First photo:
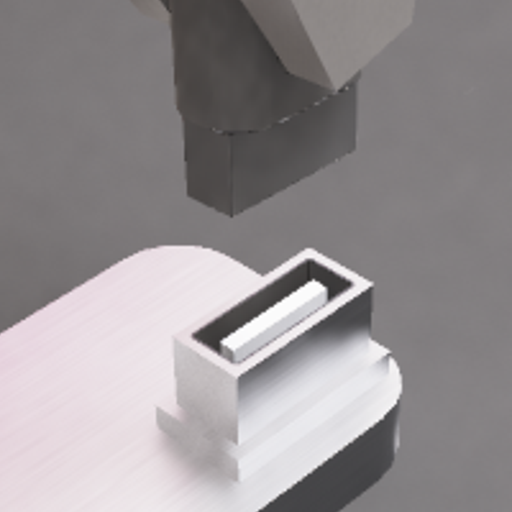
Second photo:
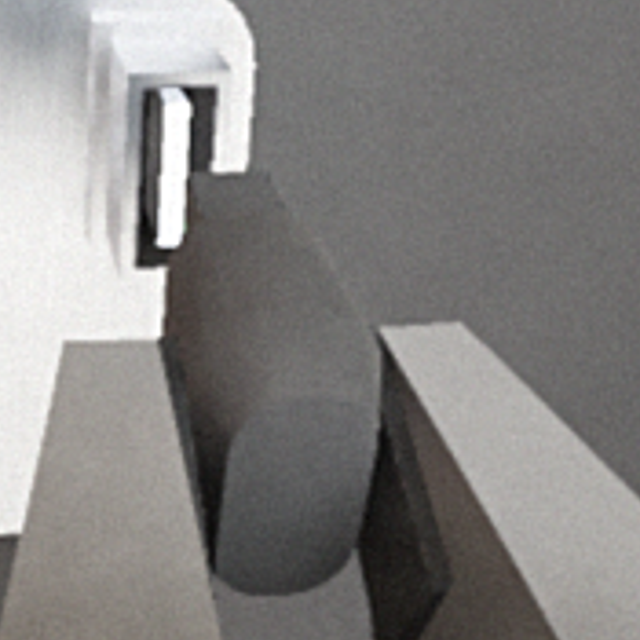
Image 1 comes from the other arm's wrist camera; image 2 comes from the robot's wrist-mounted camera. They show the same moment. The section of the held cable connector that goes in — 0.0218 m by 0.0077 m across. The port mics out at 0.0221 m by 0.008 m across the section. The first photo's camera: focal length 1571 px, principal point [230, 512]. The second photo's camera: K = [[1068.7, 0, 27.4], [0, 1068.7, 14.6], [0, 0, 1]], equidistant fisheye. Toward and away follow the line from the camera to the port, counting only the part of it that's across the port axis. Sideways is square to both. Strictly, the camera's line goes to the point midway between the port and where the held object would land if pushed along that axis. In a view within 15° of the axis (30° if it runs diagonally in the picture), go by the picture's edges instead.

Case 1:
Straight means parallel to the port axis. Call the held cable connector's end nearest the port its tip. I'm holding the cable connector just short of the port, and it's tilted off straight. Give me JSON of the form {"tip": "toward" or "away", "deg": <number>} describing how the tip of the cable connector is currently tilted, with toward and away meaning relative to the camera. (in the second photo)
{"tip": "away", "deg": 5}

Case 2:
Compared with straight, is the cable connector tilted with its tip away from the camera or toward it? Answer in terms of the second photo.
It's tilted with its tip away from the camera.

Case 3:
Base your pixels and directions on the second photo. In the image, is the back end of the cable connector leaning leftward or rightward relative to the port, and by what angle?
Leftward, 3°

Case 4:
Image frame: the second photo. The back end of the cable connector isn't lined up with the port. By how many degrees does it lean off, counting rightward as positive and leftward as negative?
-3°

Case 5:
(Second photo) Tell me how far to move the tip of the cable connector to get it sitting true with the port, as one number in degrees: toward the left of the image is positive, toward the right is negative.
3°
